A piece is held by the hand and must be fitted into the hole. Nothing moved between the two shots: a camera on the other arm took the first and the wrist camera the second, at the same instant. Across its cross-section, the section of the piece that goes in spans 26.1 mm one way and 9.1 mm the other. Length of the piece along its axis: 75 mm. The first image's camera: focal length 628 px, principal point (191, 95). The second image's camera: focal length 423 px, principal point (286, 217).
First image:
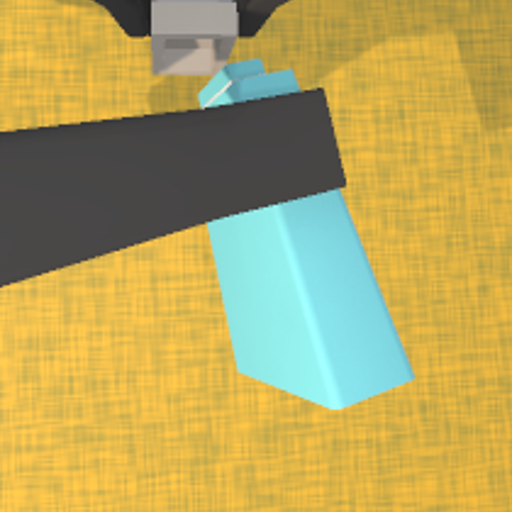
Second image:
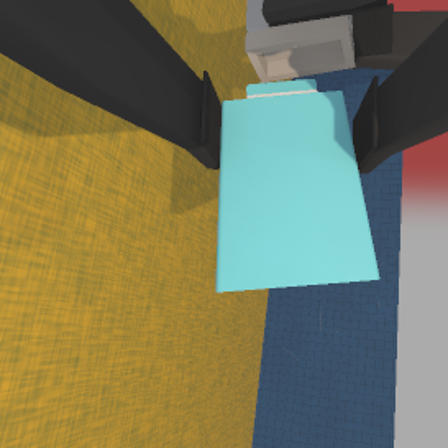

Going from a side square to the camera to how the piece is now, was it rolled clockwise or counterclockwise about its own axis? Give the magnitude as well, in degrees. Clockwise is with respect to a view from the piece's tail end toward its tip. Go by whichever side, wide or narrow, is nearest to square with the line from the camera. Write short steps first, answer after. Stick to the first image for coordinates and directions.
Across its tip, its midline runs from (211, 79) to (241, 73)
Square to the camera, that would run from (210, 81) to (242, 72)
So it's rolled about 23° clockwise
So: clockwise, 23°
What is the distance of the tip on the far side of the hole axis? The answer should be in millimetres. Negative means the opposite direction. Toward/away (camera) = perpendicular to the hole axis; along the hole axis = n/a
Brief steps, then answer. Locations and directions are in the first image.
The first image: tip at (226, 76), hole at (190, 57)
The second image: tip at (281, 86), hole at (301, 59)
Let g be the gap along the axis, d the offset away from the first image's camera, and s the offset to the right in the first image
s ≈ 9.1 mm
In the first image it looks 5.2 mm out along the axis: 0.96 g + 0.27 d - 0.01 s = 5.2
In the second image it looks -8.0 mm across the axis (right is positive): -0.96 d + 0.29 s = -8.0
Solving: g = 2.4 mm, d = 11.1 mm
So: 11.1
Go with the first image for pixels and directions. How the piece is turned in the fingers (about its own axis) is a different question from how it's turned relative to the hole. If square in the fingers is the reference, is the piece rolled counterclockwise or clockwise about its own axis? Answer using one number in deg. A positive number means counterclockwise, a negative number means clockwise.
2
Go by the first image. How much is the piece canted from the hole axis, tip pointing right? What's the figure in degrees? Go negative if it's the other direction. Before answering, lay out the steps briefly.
Tip at (226, 76)
50 mm back along its center line: (282, 268)
If it were straight, that would be at (230, 275)
The difference has a component of 52.3 px right
At about 4.1 px/mm, that's 52.3 / 4.1 = 12.8 mm
Its tail end leans asin(12.8 / 50) = 15° that way, so its tip points left
So: -15
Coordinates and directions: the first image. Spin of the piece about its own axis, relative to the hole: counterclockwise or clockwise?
clockwise
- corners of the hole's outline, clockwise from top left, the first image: (165, 38), (222, 39), (211, 72), (163, 72)
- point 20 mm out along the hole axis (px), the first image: (190, 137)
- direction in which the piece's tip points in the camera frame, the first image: [-0.26, -0.94, 0.21]
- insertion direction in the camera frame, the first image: [-0.01, -0.98, 0.22]
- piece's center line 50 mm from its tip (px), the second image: (291, 216)
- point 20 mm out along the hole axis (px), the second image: (302, 108)
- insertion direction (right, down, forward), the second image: [0.00, -0.95, 0.32]
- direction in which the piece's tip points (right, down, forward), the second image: [-0.08, -0.99, 0.07]
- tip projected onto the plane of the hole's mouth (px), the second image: (281, 80)
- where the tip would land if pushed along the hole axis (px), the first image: (226, 68)
